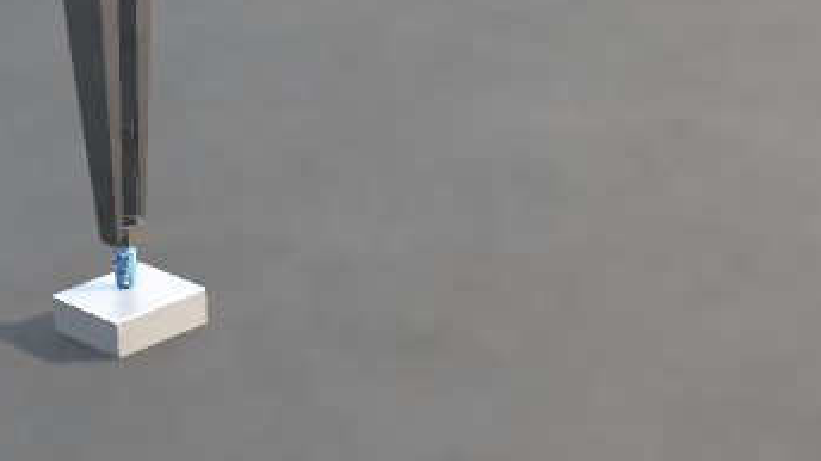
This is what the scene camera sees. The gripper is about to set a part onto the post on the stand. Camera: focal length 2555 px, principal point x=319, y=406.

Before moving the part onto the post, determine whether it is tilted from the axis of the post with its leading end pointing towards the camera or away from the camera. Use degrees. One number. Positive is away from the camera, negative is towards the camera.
0
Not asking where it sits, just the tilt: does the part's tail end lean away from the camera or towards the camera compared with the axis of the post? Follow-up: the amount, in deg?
0°
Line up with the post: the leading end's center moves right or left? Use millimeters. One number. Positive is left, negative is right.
0.3
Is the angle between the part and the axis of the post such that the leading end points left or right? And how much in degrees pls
0°
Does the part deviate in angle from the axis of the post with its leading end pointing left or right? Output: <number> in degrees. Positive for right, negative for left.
0
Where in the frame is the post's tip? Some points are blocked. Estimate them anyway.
x=124, y=249
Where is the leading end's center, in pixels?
x=125, y=240
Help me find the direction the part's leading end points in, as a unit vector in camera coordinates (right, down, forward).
[0.03, 0.90, 0.43]
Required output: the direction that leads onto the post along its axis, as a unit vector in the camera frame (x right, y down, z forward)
[0.02, 0.90, 0.43]
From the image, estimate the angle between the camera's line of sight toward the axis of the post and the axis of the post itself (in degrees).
68°
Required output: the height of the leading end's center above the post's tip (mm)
2.3 mm
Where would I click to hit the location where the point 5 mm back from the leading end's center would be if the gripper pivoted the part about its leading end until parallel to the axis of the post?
x=123, y=222
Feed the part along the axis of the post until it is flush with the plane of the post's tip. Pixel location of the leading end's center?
x=125, y=249
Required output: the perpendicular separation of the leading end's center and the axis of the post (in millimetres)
0.3 mm
